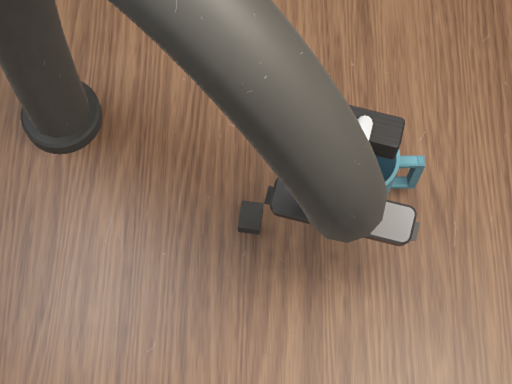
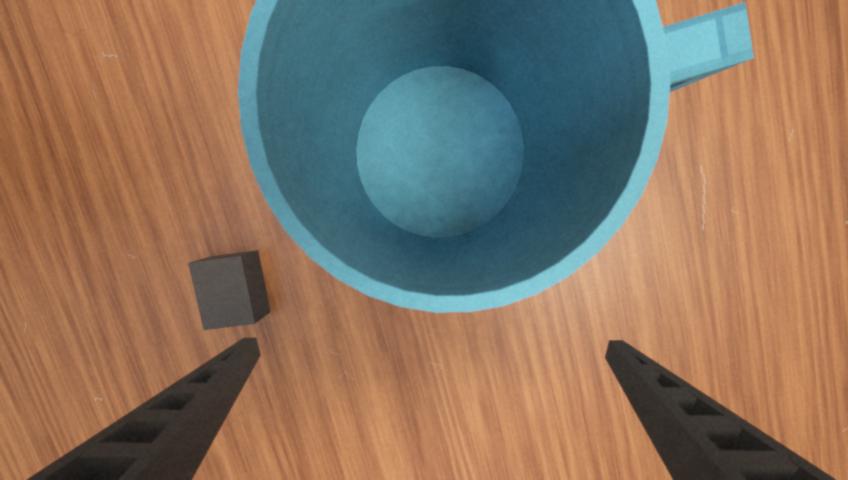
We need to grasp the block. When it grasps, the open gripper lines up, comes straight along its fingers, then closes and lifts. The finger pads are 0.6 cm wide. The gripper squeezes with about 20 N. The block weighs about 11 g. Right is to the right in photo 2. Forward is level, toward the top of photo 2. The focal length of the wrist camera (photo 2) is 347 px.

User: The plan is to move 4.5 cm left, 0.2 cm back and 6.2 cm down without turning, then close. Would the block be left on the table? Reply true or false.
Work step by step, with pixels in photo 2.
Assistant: Open fingertips: (230, 290) and (442, 291)
Their height above the table: 0.7 cm
Way in: a finger hits the block at (214, 307).
Answer: true

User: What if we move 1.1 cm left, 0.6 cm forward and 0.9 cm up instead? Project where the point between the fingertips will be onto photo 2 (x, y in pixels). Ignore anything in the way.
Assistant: (388, 342)

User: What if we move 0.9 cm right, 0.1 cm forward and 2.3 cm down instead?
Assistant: (456, 317)
